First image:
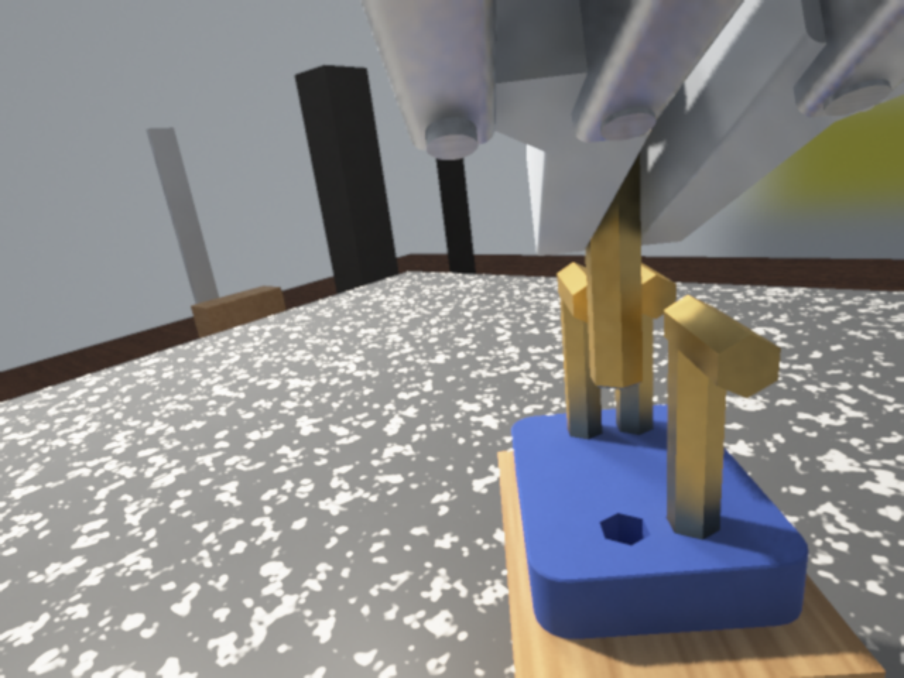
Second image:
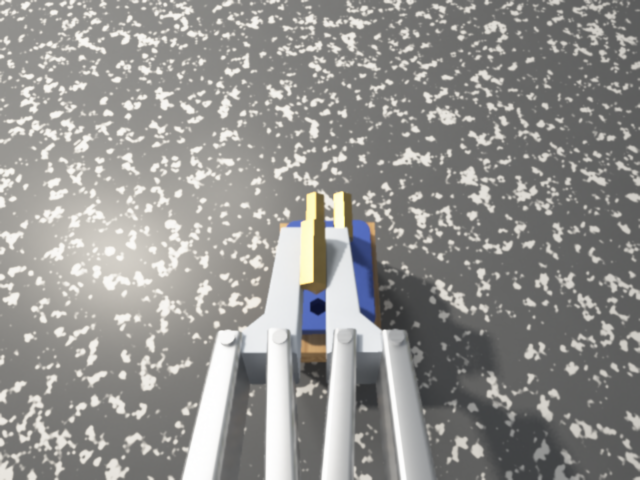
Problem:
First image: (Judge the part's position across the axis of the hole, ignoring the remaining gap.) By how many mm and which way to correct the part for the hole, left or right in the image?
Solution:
0.9 mm right
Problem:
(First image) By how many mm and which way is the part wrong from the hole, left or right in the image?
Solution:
0.9 mm left
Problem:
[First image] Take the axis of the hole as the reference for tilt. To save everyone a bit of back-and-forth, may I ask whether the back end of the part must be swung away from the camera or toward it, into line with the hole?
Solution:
Toward
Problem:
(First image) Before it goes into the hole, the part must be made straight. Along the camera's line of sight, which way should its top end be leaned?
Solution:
Toward the camera
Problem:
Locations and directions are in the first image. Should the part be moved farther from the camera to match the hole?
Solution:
No
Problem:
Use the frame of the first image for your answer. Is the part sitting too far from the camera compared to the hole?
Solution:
Yes
